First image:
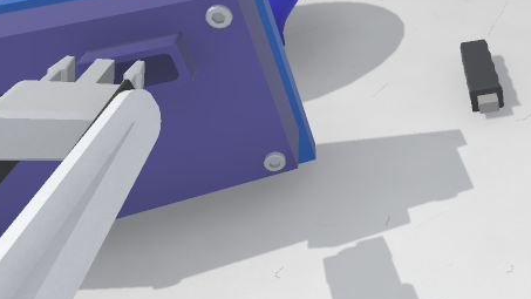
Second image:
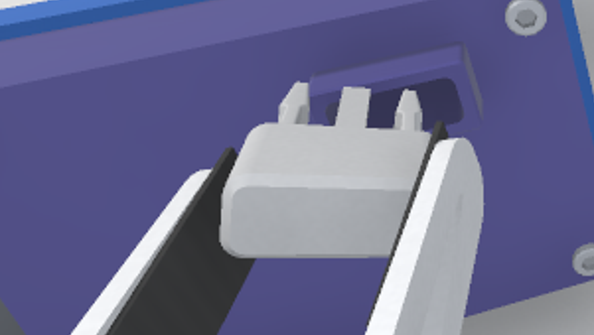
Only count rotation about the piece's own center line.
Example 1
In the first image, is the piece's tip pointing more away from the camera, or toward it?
away
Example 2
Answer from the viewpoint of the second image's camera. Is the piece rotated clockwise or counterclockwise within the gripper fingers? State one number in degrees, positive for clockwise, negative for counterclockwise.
19
